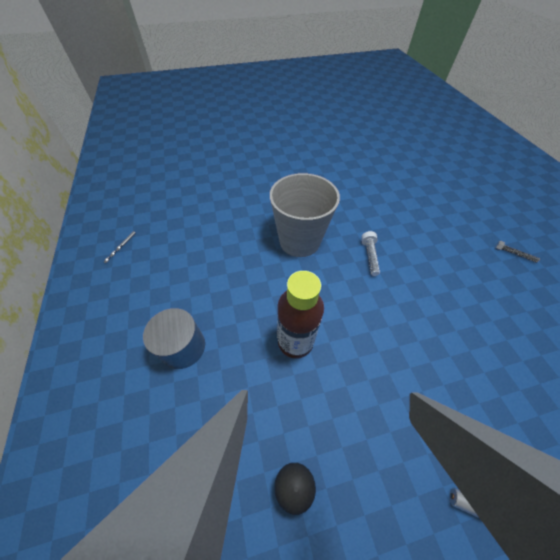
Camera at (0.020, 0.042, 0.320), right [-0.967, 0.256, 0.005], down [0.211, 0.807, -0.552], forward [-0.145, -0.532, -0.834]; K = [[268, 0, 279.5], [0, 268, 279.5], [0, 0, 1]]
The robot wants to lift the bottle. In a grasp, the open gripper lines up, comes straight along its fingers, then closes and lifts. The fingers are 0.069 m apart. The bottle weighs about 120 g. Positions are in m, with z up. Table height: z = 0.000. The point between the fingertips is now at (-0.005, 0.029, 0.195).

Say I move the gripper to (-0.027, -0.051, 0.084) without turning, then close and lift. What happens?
It slips out as the fingers close.

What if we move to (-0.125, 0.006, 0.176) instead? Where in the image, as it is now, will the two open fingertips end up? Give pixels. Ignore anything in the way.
(440, 312) and (555, 314)

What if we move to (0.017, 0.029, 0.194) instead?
(194, 419) and (359, 421)
